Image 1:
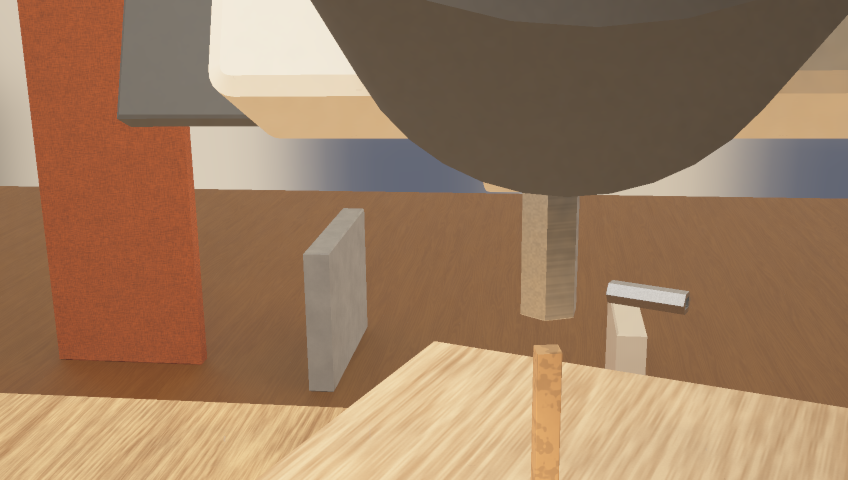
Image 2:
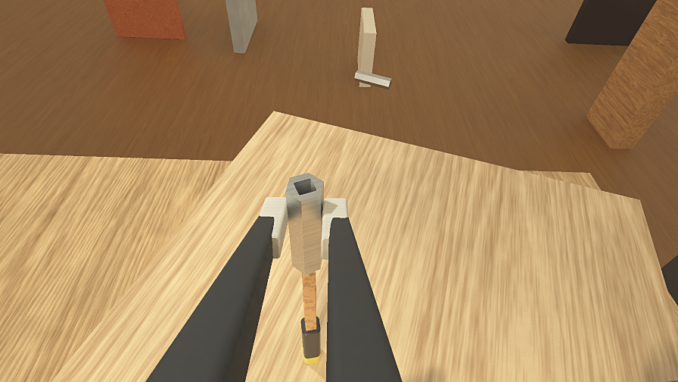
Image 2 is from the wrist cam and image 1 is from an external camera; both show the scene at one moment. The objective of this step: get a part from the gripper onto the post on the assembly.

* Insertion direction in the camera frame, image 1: [0.01, 0.96, 0.27]
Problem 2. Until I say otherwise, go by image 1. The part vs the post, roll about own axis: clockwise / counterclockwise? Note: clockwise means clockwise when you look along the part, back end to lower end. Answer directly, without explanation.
Counterclockwise
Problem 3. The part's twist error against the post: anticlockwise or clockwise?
The twist error is anticlockwise.
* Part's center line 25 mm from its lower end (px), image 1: [550, 212]
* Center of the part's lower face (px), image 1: [548, 311]
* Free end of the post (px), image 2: [308, 270]
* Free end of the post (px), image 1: [547, 349]
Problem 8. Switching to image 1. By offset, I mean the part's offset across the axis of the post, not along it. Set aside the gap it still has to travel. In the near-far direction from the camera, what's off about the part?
It's too near the camera.
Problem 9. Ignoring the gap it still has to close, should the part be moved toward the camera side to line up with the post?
No
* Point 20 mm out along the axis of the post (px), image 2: [307, 245]
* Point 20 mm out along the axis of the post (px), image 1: [549, 273]
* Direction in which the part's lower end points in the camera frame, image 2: [-0.05, 0.69, 0.72]
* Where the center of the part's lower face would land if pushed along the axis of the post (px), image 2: [308, 273]
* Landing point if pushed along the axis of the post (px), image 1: [547, 351]
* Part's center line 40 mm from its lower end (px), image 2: [305, 202]
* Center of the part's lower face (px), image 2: [307, 260]
